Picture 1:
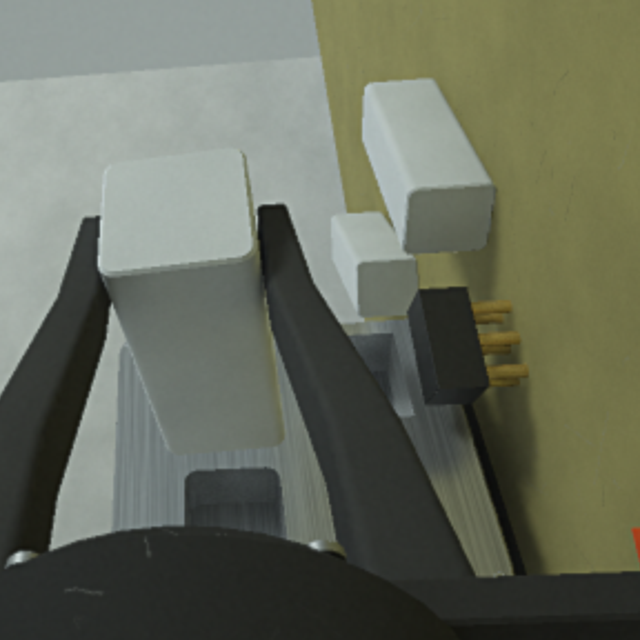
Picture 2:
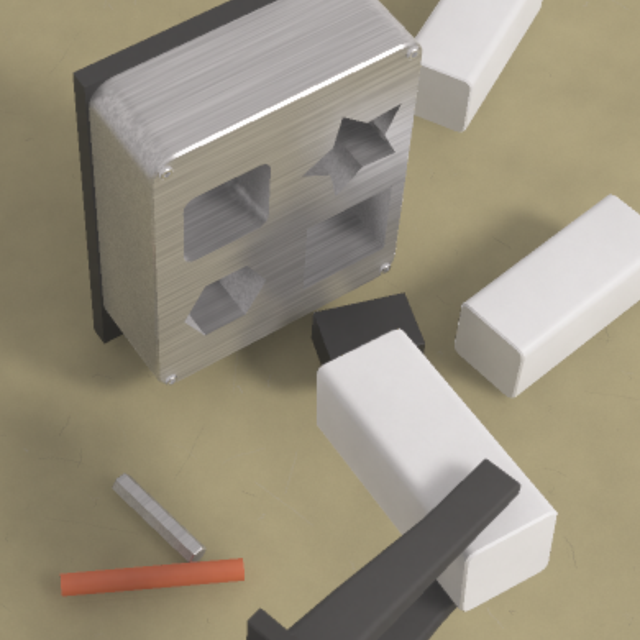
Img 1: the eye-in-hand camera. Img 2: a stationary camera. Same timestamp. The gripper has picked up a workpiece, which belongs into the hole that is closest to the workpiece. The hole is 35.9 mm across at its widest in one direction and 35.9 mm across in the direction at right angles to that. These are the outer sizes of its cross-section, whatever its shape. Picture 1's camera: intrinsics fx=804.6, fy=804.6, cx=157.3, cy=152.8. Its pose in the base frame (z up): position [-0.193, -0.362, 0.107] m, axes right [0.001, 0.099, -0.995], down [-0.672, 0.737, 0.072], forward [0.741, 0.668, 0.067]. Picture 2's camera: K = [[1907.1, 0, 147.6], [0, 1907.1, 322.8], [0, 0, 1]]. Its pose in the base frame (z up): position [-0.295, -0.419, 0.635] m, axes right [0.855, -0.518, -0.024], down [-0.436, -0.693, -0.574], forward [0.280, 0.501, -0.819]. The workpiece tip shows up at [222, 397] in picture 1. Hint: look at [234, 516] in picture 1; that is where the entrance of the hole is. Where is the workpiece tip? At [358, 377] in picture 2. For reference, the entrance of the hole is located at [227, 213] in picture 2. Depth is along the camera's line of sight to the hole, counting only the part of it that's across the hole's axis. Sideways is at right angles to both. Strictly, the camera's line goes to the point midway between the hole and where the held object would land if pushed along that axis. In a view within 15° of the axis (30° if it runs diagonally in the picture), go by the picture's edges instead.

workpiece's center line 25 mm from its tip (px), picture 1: [211, 350]
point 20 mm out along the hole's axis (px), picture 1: [232, 491]
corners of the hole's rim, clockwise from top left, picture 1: [183, 470], [279, 466], [291, 567], [185, 571]
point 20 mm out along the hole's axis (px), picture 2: [258, 252]
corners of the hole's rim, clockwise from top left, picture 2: [183, 203], [271, 159], [268, 223], [184, 266]
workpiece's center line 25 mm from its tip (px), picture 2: [400, 429]
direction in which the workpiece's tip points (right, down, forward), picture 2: [-0.48, -0.66, 0.58]
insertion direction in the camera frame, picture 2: [-0.52, -0.69, 0.50]
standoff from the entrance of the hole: 81 mm
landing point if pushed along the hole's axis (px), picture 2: [225, 213]
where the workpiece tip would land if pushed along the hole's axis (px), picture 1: [232, 518]
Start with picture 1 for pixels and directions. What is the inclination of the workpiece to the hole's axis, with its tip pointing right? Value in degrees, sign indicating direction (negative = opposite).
5
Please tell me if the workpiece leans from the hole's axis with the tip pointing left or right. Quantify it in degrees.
5° right
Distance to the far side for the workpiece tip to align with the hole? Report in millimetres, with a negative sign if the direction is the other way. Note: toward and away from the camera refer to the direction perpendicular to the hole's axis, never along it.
1
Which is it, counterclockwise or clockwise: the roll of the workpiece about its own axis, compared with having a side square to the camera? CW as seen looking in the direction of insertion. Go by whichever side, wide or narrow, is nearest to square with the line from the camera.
clockwise
